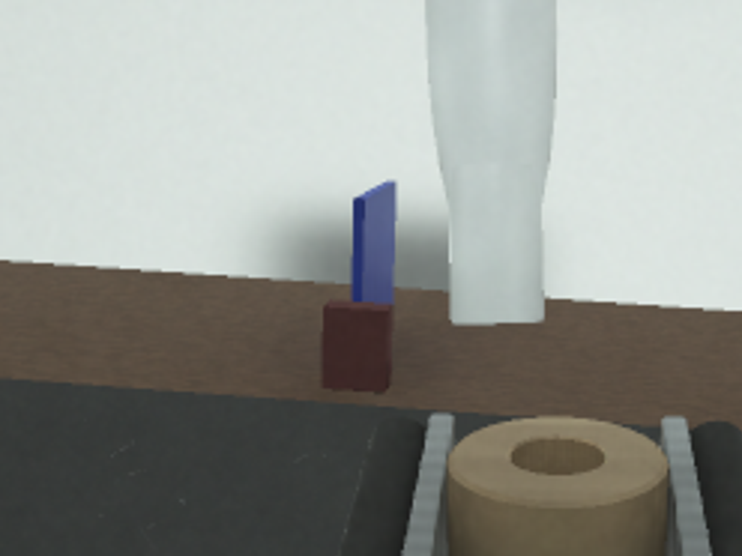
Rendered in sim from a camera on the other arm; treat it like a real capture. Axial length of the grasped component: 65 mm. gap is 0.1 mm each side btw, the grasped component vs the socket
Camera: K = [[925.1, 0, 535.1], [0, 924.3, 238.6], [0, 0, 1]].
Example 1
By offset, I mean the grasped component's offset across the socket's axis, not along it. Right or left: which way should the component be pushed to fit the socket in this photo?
It should be pushed to the right.

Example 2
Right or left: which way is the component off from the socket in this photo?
It's off to the left.

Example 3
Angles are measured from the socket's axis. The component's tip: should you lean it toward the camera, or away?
away

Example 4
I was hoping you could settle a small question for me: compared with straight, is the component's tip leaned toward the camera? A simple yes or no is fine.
Yes

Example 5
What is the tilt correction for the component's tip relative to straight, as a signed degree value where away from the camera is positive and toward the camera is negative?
+13°

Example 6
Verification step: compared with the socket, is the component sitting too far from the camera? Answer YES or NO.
YES

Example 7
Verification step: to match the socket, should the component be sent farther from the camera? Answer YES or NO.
NO

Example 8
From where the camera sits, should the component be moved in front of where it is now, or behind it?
in front
